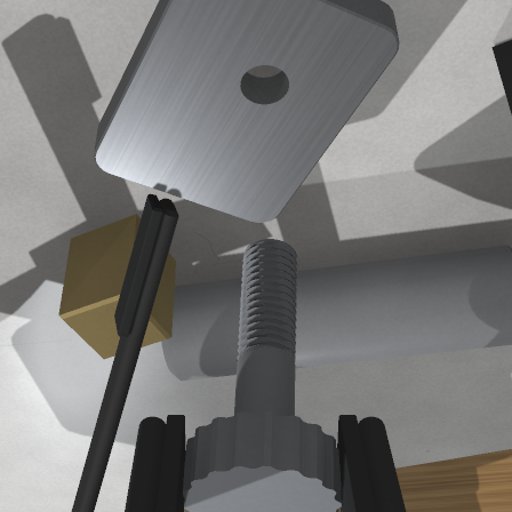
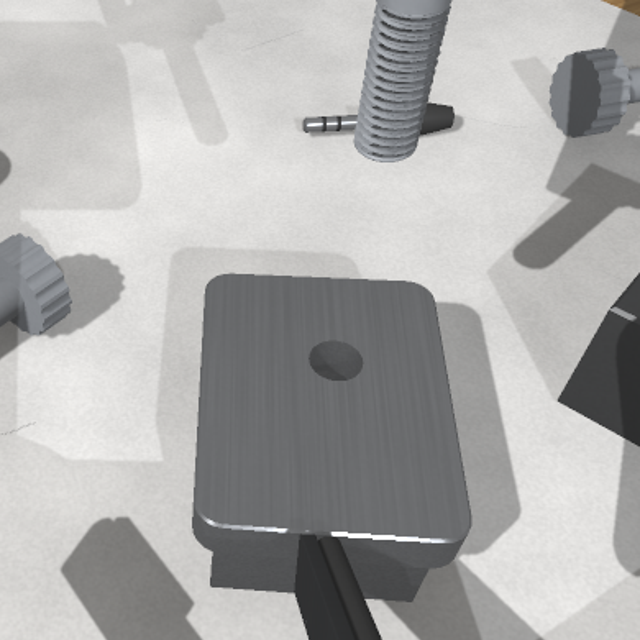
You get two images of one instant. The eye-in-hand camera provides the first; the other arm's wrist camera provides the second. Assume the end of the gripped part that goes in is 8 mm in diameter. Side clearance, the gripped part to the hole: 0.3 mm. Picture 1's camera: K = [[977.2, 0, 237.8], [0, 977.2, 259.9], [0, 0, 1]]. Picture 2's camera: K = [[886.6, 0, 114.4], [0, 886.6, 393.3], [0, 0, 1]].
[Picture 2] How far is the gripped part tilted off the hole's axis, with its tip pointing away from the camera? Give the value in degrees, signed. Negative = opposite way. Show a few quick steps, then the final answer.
Tip at [384, 143]
10 mm back along its center line: [399, 73]
If it were straight, that would be at [402, 71]
The difference has a component of 2.2 px closer to the camera
At about 4.76 px/mm, that's 2.2 / 4.76 = 0.5 mm
Its back end leans asin(0.5 / 10) = 3° that way, so its tip points farther from the camera
=> 3

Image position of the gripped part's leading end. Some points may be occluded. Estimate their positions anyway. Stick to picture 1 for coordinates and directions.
[270, 255]

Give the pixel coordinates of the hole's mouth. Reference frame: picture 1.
[264, 85]

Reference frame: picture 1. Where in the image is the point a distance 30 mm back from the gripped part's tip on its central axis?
[263, 434]

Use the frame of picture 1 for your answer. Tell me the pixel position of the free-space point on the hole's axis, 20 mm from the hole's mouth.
[267, 162]

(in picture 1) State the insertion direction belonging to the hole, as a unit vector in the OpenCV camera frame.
[0.00, -0.74, 0.67]

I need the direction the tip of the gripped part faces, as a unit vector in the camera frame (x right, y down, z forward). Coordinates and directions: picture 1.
[0.05, -0.75, 0.65]

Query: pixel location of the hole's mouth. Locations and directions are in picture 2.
[335, 360]

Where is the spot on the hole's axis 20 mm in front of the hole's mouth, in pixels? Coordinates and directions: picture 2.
[357, 269]

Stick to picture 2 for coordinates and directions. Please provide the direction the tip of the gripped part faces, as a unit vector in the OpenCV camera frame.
[0.08, 0.59, 0.80]

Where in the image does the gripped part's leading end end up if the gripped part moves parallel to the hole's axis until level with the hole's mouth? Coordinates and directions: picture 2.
[334, 357]

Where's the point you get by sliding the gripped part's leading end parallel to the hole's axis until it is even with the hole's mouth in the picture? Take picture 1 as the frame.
[265, 81]
